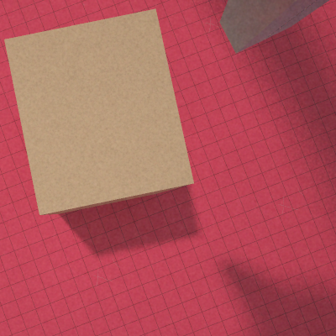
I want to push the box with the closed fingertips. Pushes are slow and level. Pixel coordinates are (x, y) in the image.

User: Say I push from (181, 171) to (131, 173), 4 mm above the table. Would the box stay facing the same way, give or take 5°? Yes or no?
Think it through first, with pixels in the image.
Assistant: In the image, it goes mostly left.
The center of mass is at (96, 133). Projected to the push's height, it's at (95, 147).
The push's line passes below the center of mass.
Pushing left, below the center of mass, turns it clockwise.
Answer: No
